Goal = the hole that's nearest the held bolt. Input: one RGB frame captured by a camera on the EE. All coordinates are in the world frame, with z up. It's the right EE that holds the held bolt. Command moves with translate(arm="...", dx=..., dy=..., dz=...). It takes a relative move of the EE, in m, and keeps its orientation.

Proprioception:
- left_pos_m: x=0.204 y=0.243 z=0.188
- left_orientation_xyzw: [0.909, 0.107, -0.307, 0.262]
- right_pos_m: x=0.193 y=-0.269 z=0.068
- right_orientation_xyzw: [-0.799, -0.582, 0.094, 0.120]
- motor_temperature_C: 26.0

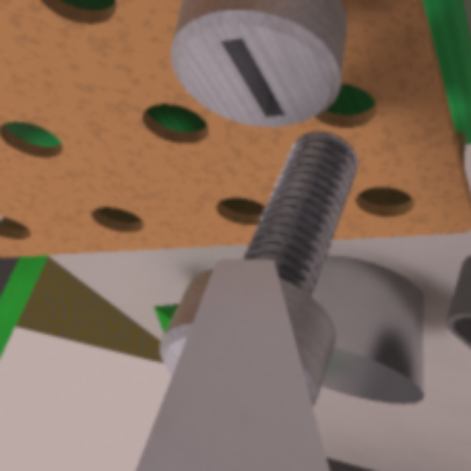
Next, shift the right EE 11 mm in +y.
translate(arm="right", dx=0.000, dy=0.011, dz=0.000)
